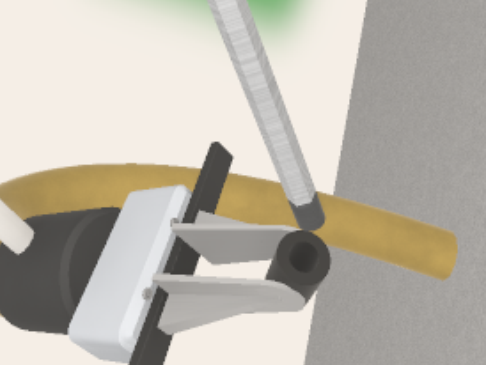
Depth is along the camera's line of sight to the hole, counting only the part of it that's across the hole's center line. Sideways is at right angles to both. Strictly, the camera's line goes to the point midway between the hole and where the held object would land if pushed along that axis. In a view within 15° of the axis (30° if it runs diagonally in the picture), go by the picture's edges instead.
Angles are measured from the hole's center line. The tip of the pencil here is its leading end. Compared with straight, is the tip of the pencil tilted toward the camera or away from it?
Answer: The tip is tilted 5° toward the camera.
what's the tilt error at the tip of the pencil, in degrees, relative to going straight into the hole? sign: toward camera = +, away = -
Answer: +5°
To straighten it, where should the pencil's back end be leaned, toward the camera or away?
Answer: It should be leaned toward the camera.
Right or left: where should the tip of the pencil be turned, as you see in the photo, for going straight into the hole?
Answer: left
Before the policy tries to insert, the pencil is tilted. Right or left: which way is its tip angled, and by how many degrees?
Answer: Right, 28 degrees
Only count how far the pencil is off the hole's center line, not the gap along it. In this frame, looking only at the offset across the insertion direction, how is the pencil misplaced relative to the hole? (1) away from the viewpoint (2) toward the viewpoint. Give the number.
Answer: 1
